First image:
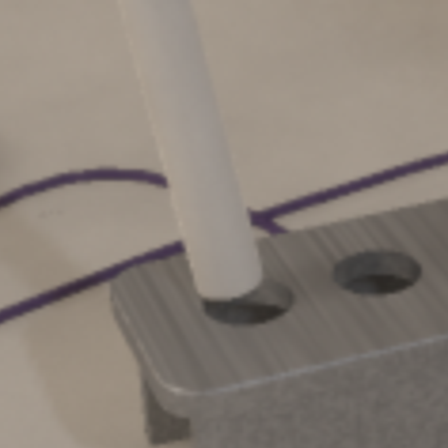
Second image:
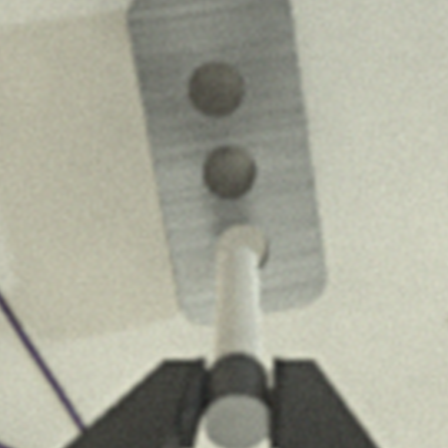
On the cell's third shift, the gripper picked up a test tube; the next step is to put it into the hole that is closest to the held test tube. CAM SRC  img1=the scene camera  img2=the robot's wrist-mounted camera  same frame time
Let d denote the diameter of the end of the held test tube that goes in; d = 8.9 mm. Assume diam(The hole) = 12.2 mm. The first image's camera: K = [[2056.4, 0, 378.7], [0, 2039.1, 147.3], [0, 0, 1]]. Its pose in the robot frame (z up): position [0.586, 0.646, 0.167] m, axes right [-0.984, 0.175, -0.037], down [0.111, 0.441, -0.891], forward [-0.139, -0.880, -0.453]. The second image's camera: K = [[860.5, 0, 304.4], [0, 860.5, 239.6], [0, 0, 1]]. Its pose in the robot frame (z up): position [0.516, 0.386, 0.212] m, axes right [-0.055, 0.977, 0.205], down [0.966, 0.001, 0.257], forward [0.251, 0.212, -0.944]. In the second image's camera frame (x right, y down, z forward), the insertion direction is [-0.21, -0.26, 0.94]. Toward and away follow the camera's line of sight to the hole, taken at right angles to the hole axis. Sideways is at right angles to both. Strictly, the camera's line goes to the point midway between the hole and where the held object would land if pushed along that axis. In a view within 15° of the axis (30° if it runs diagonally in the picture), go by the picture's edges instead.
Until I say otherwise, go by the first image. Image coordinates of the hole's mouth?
(248, 301)

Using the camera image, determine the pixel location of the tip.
(231, 285)

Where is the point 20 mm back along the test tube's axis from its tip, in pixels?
(194, 148)

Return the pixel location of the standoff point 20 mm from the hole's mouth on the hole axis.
(237, 167)

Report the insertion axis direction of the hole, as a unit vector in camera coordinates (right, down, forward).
[0.04, 0.89, 0.45]

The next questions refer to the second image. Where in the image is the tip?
(237, 261)

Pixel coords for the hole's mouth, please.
(242, 250)

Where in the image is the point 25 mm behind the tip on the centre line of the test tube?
(237, 315)

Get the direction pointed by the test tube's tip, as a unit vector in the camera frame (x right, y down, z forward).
[-0.07, -0.40, 0.91]

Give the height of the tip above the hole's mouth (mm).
1.9

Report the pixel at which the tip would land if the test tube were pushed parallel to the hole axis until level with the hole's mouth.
(236, 259)

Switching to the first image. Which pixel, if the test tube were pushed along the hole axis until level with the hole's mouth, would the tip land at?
(232, 298)

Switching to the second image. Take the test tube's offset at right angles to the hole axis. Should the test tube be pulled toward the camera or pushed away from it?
pulled

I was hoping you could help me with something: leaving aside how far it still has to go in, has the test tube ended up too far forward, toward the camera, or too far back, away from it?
back

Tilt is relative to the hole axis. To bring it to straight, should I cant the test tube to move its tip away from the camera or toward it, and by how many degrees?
Tip away from the camera, 5°

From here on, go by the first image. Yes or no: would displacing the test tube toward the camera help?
Yes

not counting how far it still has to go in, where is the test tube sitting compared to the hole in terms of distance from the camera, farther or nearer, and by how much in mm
farther, 1.2 mm
